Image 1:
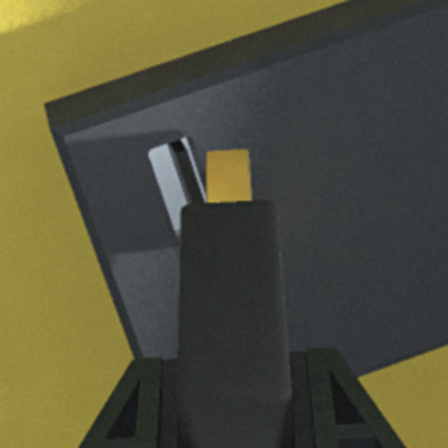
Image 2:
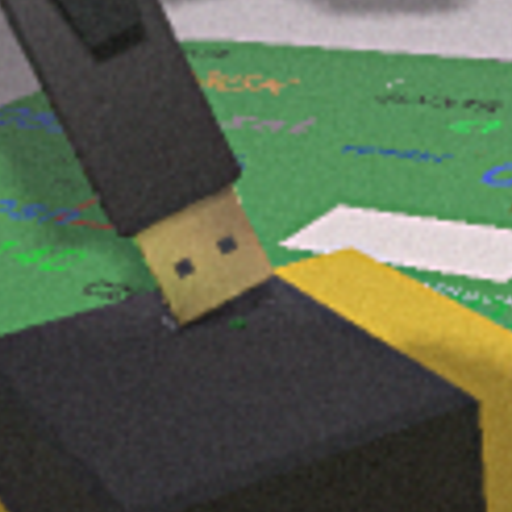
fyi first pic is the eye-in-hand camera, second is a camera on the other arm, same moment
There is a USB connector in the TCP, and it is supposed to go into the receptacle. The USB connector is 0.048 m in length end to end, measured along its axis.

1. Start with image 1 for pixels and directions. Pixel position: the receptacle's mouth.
[188, 197]
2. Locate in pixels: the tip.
[230, 198]
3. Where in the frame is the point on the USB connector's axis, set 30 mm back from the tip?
[236, 375]
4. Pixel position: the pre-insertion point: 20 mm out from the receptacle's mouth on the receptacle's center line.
[214, 244]
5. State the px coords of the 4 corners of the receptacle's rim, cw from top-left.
[147, 150], [192, 135], [228, 243], [184, 258]
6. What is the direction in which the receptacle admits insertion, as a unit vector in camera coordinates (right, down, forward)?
[-0.19, -0.31, 0.93]
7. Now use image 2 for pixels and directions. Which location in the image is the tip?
[224, 296]
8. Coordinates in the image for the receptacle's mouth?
[216, 310]
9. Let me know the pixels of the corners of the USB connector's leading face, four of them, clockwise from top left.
[172, 318], [266, 267], [276, 275], [180, 327]
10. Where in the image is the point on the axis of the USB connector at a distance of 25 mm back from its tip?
[125, 97]
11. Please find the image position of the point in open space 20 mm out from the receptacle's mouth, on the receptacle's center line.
[199, 143]
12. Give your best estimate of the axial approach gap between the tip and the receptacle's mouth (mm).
3 mm
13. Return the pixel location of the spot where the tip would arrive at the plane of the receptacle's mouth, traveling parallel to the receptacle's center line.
[227, 323]
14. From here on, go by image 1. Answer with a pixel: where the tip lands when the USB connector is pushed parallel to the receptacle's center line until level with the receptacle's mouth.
[226, 191]
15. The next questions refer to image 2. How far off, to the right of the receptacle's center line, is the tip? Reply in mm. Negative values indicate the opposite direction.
+1
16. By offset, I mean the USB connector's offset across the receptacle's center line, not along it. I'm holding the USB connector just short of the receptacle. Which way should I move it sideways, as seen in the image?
Left.
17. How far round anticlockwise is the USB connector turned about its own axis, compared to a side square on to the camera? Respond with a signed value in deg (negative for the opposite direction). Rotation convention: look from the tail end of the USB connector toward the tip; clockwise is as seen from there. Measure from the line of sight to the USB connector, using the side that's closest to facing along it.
+5
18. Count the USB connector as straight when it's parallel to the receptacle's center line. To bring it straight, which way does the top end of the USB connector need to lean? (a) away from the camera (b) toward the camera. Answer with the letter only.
b
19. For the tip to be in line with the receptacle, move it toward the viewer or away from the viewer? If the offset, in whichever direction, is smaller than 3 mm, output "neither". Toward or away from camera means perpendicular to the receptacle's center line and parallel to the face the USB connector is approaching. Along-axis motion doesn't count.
Away
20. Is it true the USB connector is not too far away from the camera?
Yes
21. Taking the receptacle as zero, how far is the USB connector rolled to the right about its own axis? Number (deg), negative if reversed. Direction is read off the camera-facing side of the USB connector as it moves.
-13
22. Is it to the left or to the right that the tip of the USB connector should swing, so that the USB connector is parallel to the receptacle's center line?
Left
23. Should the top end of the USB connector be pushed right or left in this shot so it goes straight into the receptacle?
Right.
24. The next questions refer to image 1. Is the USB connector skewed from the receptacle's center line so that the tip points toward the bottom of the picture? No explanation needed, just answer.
No
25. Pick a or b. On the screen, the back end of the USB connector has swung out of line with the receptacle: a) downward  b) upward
a
